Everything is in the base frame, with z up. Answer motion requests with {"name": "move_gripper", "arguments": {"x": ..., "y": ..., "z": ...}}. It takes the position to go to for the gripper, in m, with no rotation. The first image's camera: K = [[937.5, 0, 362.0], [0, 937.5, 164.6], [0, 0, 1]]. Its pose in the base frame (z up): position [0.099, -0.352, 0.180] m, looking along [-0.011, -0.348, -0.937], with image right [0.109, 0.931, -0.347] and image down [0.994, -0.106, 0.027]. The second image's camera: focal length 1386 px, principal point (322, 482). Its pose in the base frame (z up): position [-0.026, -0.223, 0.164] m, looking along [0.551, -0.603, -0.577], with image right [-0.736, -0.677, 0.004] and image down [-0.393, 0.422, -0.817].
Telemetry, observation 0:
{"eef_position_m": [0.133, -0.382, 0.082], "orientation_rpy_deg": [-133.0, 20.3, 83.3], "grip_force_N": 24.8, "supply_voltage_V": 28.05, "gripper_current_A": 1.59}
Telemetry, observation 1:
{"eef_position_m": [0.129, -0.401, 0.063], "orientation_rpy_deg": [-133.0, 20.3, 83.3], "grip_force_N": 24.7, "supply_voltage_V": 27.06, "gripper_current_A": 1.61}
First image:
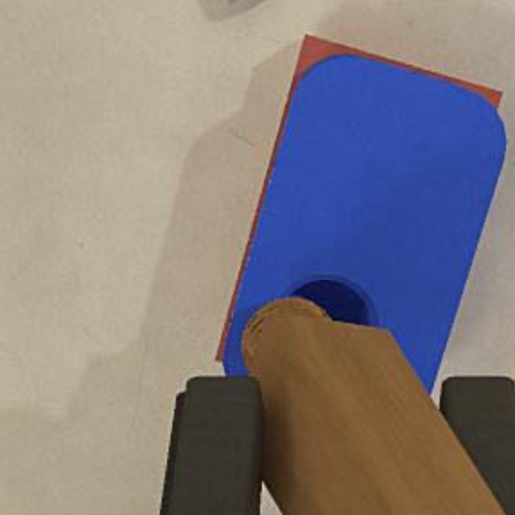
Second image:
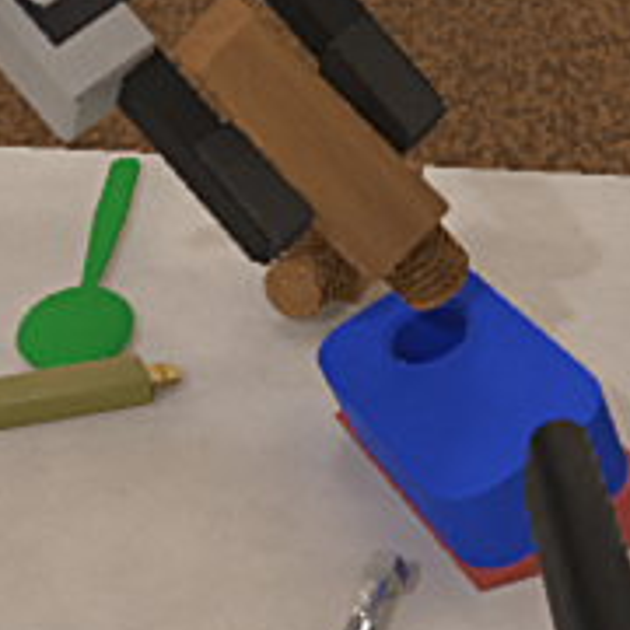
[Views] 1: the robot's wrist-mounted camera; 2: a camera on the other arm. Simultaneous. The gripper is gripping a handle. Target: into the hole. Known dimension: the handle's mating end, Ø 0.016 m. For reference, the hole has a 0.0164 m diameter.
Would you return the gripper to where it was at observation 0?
{"name": "move_gripper", "arguments": {"x": 0.133, "y": -0.382, "z": 0.082}}
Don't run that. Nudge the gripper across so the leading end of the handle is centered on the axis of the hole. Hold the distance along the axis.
{"name": "move_gripper", "arguments": {"x": 0.130, "y": -0.395, "z": 0.060}}
